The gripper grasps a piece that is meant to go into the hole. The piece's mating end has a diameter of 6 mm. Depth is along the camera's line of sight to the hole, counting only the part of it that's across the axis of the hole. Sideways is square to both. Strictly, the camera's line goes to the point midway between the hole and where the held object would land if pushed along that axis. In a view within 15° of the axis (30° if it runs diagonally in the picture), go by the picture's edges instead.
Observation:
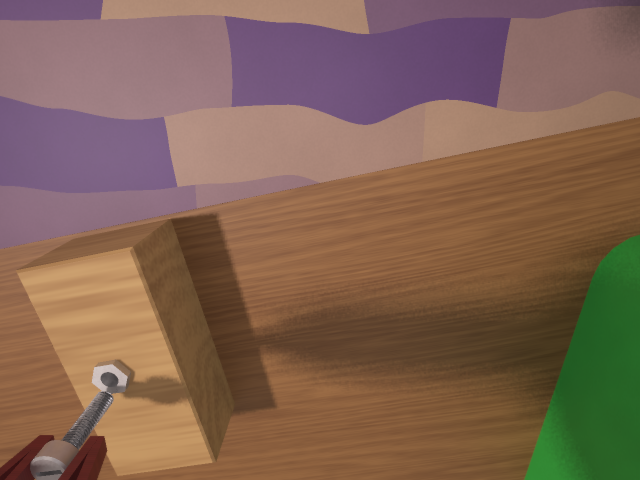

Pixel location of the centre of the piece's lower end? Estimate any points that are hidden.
(105, 397)

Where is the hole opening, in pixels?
(109, 379)

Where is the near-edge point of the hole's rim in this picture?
(114, 373)

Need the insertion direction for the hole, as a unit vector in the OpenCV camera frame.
[0.04, -0.33, 0.94]

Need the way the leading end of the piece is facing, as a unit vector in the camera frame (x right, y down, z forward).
[0.05, -0.36, 0.93]

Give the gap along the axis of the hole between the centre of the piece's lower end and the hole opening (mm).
2.7 mm

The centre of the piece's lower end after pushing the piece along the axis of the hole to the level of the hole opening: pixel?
(109, 391)

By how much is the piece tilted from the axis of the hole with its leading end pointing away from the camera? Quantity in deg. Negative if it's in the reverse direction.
-2

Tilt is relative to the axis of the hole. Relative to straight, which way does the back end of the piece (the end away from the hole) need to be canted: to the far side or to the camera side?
Camera side

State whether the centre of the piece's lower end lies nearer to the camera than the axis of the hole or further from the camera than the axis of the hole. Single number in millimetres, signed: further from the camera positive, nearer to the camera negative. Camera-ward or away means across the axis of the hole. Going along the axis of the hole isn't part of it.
4.4
